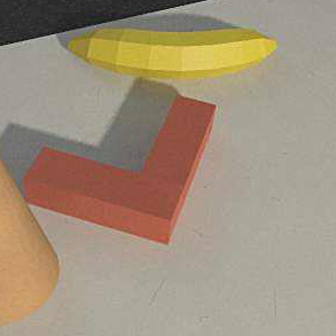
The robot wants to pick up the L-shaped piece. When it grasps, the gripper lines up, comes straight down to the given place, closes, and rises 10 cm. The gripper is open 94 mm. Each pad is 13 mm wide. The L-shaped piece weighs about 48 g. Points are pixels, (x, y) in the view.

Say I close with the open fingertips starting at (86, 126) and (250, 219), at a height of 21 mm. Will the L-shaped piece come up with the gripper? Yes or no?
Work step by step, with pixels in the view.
Way in: clear.
Between the pads: nothing. They close 3 mm short of it.
Answer: No
